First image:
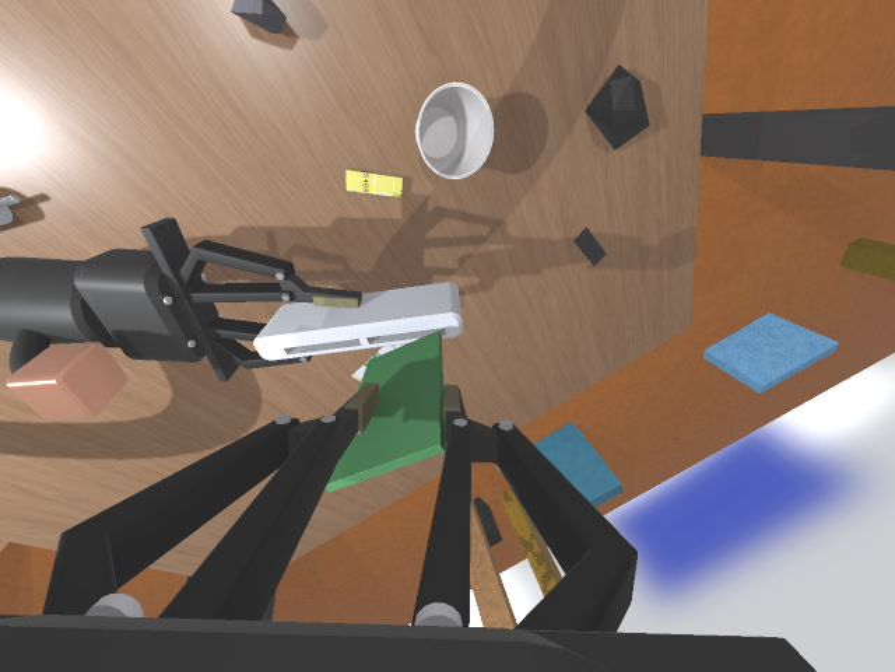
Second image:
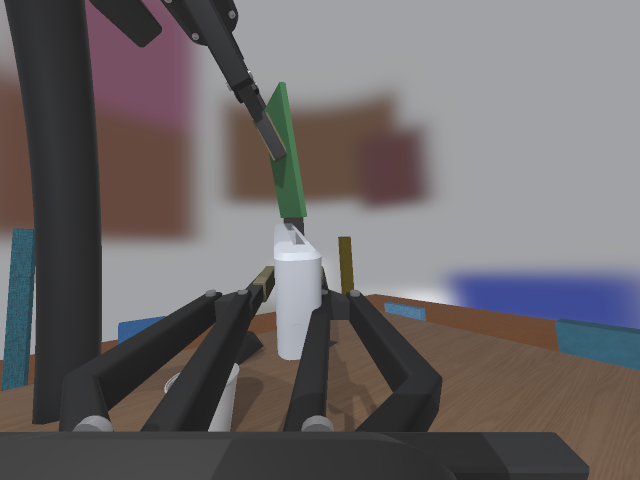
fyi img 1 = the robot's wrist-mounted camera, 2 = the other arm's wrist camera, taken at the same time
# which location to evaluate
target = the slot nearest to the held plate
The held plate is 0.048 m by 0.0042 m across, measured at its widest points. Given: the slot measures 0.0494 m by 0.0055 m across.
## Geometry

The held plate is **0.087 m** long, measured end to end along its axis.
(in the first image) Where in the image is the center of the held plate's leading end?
[404, 348]
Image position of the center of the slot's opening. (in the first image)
[406, 336]
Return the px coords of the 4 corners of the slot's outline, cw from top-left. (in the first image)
[366, 337], [444, 327], [446, 334], [369, 344]
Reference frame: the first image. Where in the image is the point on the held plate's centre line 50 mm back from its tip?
[394, 401]
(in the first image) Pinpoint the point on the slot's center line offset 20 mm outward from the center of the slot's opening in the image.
[403, 356]
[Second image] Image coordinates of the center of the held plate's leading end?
[292, 217]
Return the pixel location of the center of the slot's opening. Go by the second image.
[288, 226]
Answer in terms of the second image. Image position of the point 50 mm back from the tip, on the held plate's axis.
[281, 152]
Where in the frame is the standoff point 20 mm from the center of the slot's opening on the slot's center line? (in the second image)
[288, 201]
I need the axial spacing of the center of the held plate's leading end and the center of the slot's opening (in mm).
8 mm
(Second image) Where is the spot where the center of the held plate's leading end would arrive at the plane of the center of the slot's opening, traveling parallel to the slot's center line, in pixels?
[292, 226]
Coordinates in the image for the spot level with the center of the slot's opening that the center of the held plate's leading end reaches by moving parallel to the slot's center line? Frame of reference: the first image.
[405, 340]
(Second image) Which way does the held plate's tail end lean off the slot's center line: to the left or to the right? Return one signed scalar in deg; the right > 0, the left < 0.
-8
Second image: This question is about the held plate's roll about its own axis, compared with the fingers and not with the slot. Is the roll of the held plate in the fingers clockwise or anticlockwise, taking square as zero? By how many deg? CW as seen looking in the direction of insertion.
Anticlockwise, 26 degrees
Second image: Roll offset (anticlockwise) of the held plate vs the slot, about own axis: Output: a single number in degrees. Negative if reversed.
17
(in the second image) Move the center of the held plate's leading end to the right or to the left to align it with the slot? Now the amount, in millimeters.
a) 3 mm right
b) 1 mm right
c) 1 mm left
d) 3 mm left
d
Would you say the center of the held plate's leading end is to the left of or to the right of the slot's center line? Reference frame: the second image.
Right
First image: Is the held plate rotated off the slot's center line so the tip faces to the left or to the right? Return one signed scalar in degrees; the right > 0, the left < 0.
1
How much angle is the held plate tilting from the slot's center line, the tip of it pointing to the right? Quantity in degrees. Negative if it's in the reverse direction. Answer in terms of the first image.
1
